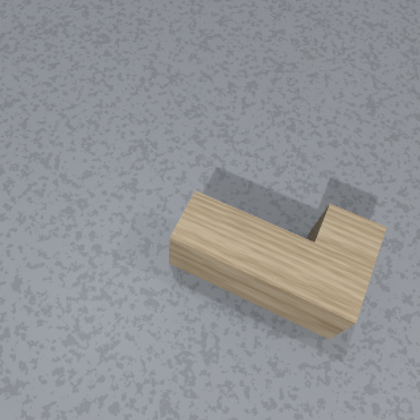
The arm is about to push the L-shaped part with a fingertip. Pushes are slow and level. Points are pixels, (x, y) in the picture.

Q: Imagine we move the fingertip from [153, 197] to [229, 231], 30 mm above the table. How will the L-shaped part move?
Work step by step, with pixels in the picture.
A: In the picture, it goes mostly right.
The center of mass is at [278, 262]. Projected to the push's height, it's at [285, 252].
The push's line passes through the center of mass.
Pushing right, through the center of mass, slides it with almost no turn.
Answer: It slides along with almost no turn.
